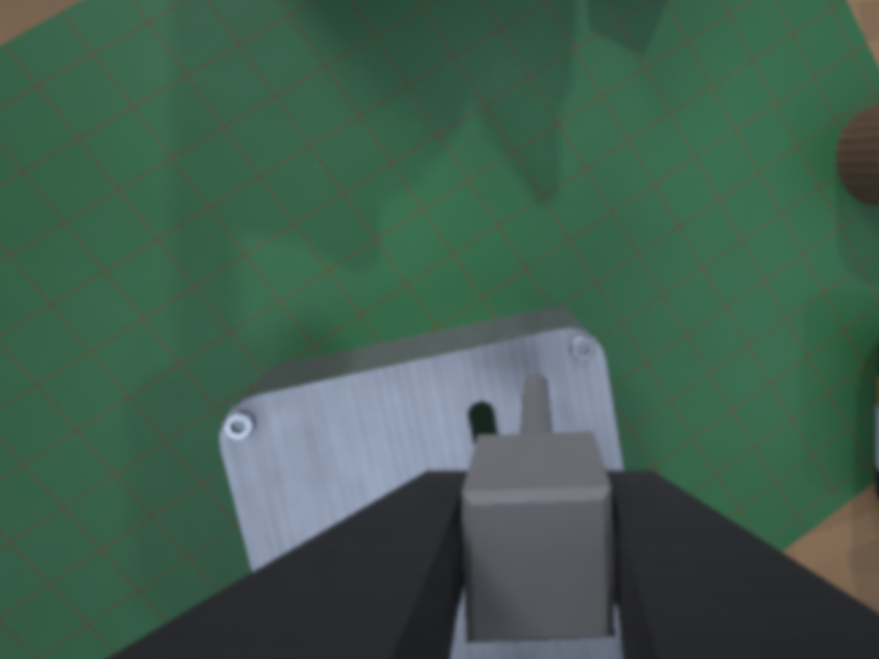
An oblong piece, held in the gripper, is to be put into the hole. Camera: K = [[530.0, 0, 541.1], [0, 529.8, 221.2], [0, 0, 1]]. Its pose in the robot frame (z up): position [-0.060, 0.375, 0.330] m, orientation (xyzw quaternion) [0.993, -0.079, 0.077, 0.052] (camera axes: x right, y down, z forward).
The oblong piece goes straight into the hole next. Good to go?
No. Tilt the oblong piece's tail end 7° right and 8° away from the camera, pivoting on its tip. Twist it 9° counterclockwise, as seen from its tail end. Move the oblong piece 13 mm left and 8 mm away from the camera. Then guide it straight in.
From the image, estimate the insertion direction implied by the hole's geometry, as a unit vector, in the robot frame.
[0.00, 0.00, -1.00]
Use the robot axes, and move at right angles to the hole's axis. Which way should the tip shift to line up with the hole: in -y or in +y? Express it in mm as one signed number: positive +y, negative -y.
-8
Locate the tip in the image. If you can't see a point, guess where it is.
[536, 400]
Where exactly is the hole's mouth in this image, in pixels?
[483, 426]
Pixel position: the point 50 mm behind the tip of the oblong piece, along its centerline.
[537, 517]
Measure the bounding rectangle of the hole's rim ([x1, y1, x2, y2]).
[468, 402, 498, 450]
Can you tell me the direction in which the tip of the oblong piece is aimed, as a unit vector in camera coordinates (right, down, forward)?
[-0.01, 0.03, 1.00]
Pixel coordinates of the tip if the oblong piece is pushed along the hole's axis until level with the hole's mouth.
[530, 383]
